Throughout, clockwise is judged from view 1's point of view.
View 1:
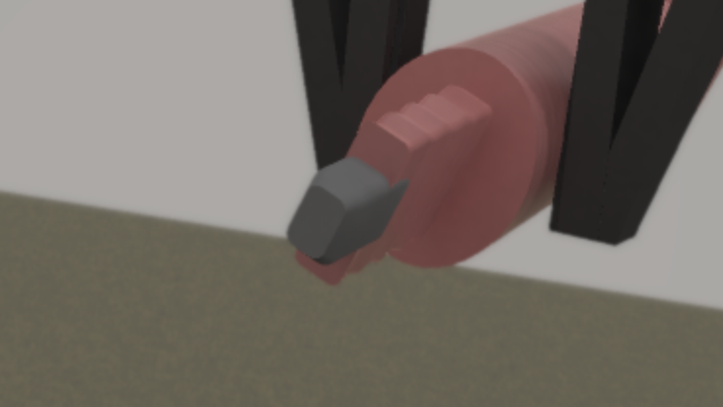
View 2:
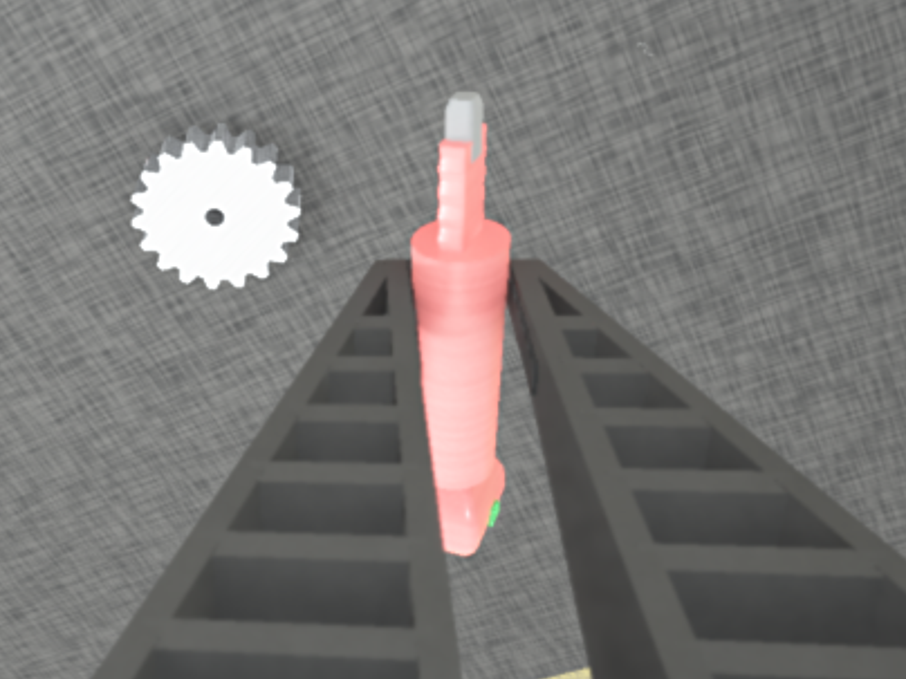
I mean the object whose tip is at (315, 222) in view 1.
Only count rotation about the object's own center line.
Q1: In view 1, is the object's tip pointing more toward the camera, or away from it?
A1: toward

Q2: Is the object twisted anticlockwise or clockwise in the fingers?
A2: clockwise

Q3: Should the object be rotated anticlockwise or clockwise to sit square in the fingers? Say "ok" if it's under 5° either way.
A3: anticlockwise
